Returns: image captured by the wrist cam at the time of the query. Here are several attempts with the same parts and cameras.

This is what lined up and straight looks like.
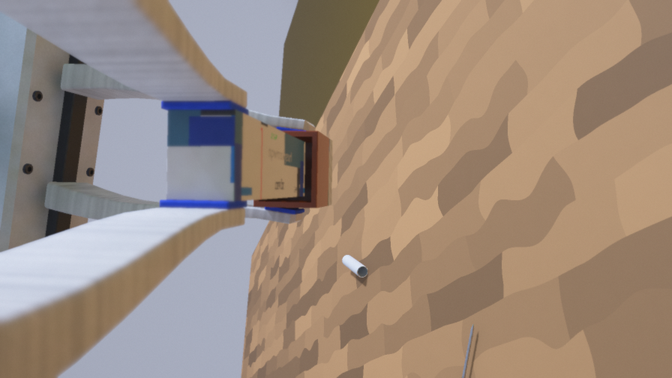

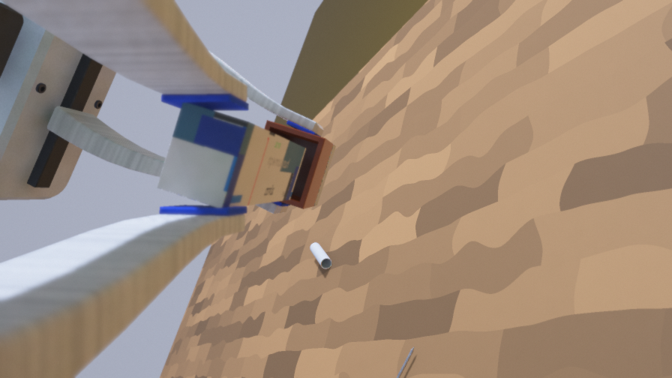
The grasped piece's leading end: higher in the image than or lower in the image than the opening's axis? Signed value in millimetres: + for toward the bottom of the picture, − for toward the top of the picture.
2
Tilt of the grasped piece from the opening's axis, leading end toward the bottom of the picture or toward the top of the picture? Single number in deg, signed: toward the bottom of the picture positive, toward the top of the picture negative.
0
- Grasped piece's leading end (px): (278, 167)
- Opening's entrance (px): (284, 164)
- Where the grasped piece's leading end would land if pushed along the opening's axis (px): (283, 168)
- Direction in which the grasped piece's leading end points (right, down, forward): [0.10, -0.01, 0.99]

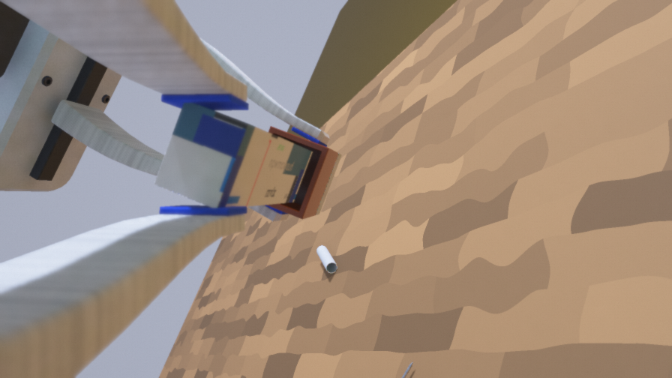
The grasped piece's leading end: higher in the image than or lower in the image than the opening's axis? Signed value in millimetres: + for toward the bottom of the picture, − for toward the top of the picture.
-1
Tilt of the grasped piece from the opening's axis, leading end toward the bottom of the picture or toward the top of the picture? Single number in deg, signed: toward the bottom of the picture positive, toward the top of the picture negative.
0
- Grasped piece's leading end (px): (284, 169)
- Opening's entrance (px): (286, 172)
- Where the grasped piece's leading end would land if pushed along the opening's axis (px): (286, 170)
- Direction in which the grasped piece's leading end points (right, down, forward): [0.13, 0.00, 0.99]

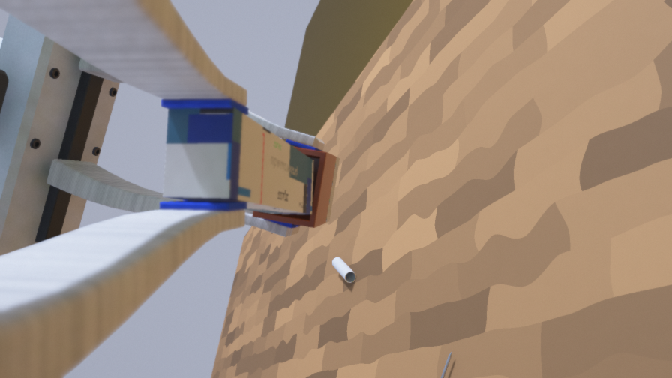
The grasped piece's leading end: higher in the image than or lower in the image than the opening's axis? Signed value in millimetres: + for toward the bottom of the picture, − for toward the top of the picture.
1
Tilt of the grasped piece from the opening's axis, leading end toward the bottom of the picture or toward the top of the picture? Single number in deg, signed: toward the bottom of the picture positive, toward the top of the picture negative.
5
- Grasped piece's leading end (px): (292, 187)
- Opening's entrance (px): (288, 184)
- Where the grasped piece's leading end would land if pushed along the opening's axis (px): (294, 187)
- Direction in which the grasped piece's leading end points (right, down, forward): [0.18, 0.09, 0.98]

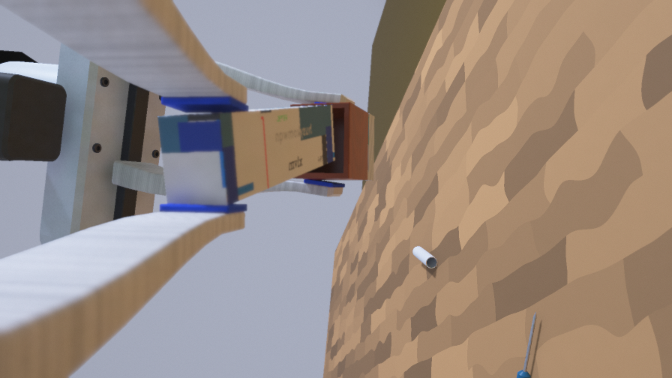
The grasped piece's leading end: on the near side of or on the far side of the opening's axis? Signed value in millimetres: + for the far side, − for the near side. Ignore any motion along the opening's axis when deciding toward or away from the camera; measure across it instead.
-1
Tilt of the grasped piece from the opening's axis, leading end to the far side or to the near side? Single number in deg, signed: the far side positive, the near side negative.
3
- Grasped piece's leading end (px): (313, 133)
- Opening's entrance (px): (318, 140)
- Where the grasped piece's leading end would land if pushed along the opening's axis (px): (321, 136)
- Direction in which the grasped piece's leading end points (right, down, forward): [0.30, -0.18, 0.94]

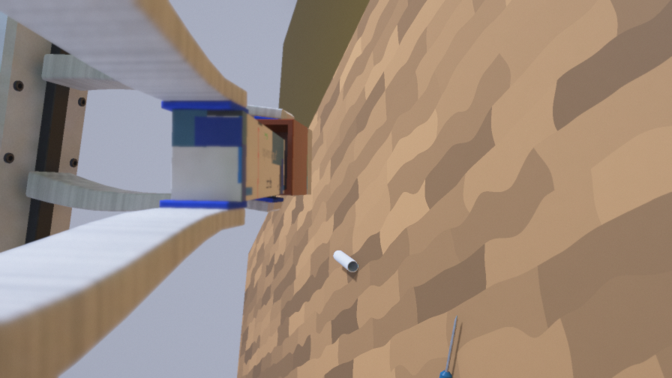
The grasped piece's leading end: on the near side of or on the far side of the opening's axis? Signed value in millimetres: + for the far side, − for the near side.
-3
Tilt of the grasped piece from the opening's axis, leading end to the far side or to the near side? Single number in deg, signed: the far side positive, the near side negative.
7
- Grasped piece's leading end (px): (263, 166)
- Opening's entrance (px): (261, 156)
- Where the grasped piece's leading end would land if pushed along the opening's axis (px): (265, 166)
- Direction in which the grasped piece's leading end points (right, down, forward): [0.02, -0.01, 1.00]

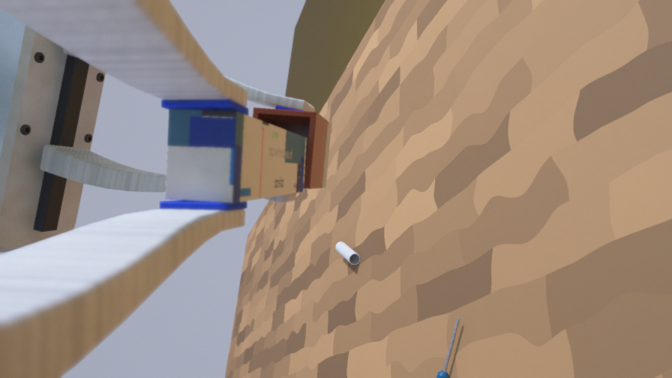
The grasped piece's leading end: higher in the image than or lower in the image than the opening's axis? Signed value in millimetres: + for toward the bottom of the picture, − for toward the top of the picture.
7
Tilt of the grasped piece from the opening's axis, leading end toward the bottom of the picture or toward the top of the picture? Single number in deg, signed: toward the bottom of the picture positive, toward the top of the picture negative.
-1
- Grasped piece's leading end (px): (284, 163)
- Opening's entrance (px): (281, 147)
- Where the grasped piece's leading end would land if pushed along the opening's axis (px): (285, 163)
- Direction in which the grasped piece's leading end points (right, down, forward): [0.14, -0.03, 0.99]

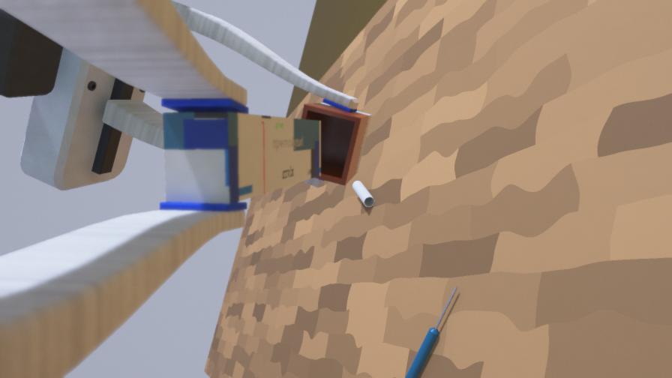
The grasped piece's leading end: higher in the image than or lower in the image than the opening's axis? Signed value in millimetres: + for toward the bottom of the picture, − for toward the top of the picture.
-1
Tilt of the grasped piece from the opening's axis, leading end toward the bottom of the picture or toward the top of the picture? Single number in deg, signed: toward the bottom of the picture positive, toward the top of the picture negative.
4
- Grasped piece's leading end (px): (300, 148)
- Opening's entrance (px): (324, 145)
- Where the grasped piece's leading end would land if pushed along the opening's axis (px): (314, 142)
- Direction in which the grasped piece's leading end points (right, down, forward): [0.22, -0.11, 0.97]
